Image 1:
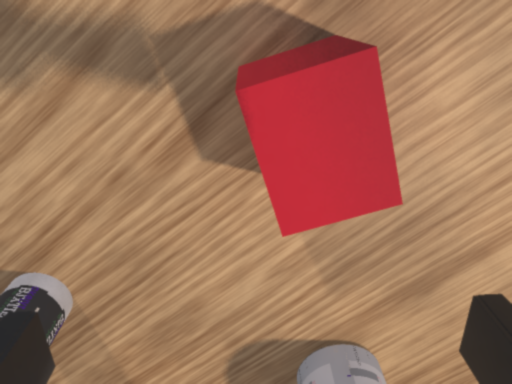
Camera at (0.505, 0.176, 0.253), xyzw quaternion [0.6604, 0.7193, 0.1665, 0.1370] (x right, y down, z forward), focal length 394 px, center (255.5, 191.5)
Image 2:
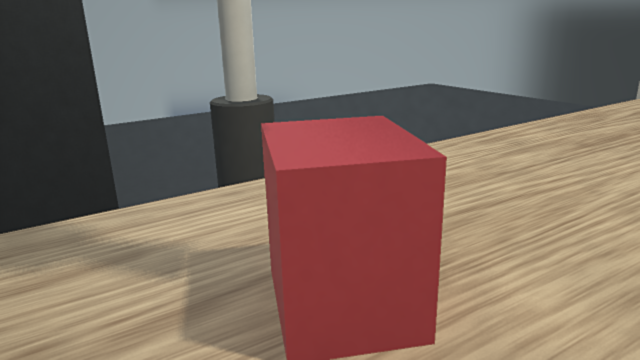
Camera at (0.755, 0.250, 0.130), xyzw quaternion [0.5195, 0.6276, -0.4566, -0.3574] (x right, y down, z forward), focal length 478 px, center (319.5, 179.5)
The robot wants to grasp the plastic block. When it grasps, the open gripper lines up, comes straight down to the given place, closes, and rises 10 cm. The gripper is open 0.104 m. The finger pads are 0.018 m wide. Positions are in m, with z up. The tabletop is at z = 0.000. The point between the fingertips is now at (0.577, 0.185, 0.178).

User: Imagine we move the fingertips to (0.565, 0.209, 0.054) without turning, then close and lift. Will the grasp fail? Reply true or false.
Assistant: false
